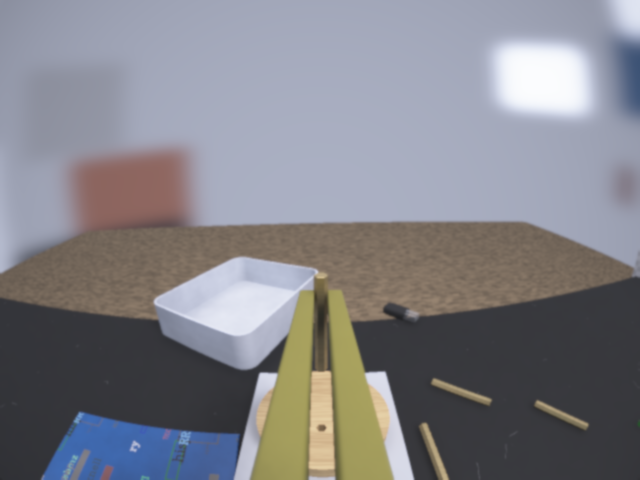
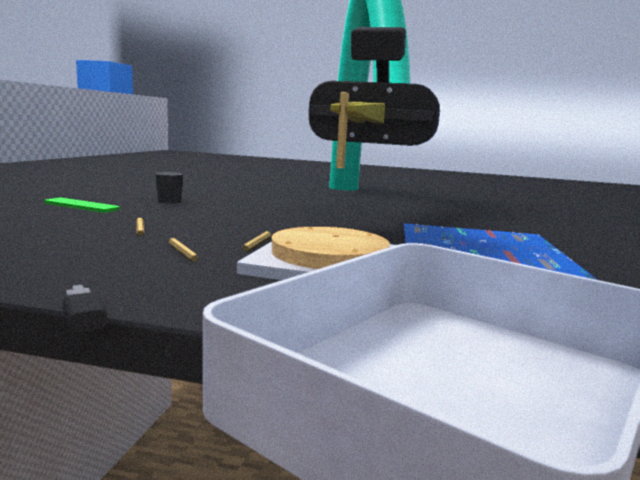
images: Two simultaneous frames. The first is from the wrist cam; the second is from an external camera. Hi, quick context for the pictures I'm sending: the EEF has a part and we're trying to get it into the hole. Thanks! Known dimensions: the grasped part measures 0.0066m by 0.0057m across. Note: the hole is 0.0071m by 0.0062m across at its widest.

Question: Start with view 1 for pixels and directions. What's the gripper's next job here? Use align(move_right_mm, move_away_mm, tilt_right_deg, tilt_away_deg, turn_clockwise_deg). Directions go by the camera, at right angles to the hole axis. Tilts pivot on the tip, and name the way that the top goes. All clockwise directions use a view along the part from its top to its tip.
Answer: align(-0.2, -0.1, 0, 0, 0)

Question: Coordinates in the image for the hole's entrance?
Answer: (321, 427)

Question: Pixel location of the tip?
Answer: (321, 368)

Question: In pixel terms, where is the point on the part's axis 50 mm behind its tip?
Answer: (320, 287)

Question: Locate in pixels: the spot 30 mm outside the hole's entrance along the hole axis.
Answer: (321, 399)

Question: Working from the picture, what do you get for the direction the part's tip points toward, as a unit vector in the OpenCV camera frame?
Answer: [0.01, 0.96, 0.28]

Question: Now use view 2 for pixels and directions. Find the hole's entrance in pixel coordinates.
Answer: (336, 236)

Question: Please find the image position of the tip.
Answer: (340, 167)

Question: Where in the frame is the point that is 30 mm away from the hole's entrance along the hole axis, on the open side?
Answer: (338, 199)

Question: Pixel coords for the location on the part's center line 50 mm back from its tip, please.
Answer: (344, 101)

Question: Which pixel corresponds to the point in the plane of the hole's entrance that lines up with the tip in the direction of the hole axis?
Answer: (335, 236)

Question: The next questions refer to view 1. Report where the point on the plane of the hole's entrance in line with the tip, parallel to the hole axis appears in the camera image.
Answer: (321, 427)

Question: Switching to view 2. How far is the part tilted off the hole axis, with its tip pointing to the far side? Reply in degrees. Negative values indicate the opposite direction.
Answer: 0
